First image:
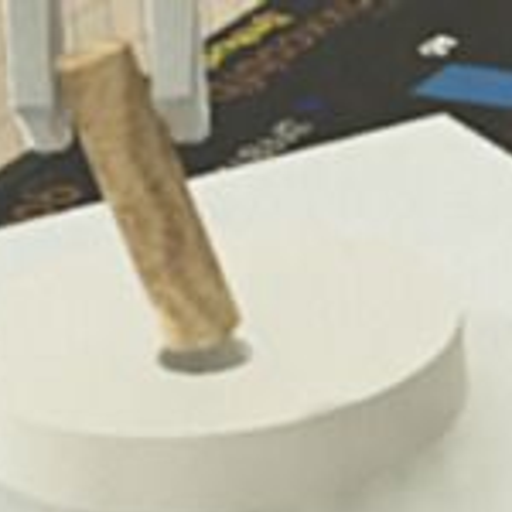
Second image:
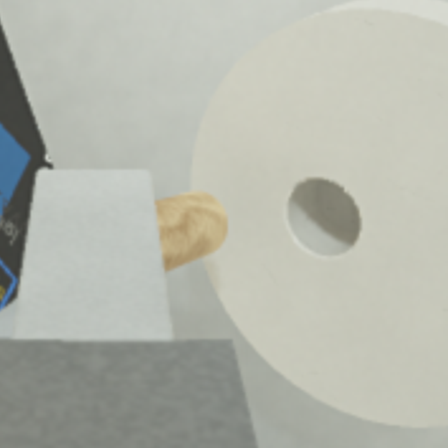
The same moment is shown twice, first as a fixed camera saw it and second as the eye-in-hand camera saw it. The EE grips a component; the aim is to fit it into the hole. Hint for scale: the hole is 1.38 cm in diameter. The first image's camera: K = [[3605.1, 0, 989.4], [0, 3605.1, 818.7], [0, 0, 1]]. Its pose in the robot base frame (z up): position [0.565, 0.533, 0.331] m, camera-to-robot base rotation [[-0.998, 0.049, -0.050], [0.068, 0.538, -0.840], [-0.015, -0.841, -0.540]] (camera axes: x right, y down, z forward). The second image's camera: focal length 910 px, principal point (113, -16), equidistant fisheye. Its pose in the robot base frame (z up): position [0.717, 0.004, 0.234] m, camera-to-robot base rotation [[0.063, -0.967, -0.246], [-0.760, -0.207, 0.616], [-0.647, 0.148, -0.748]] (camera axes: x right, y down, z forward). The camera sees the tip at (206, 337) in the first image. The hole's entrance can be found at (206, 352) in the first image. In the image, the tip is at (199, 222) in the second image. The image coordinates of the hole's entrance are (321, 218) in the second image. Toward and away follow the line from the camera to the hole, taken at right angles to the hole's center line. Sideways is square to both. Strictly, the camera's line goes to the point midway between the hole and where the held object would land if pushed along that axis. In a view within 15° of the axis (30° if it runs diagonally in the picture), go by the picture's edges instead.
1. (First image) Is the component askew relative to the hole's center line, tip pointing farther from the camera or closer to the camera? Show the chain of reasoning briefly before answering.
If it were straight, the component would be seen about 66° from end-on
It's seen about 76° from end-on
Its back end leans 76 - 66 = 10° farther from the camera, so its tip points closer to the camera
Answer: closer

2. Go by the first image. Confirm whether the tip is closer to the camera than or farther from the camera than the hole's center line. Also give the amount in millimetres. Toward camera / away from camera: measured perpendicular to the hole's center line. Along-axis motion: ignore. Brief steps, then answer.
The first image: tip at (206, 337), hole at (206, 352)
The second image: tip at (199, 222), hole at (321, 218)
Let g be the gap along the axis, d the offset away from the first image's camera, and s the offset to the right in the first image
s ≈ 0.3 mm
In the first image it looks 2.1 mm out along the axis: 0.91 g + 0.42 d = 2.1
In the second image it looks 16.5 mm out along the axis: 0.58 g - 0.6 d + 0.55 s = 16.5
Solving: g = 10.3 mm, d = -17.3 mm
Answer: closer, 17.3 mm

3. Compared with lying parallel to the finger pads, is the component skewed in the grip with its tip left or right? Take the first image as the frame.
right
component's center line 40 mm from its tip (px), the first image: (93, 60)
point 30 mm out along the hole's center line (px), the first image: (178, 154)
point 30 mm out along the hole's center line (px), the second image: (219, 293)
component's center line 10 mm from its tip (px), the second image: (172, 232)
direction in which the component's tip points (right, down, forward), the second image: [0.51, 0.09, 0.86]
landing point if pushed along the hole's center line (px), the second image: (233, 202)
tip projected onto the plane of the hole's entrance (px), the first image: (216, 404)
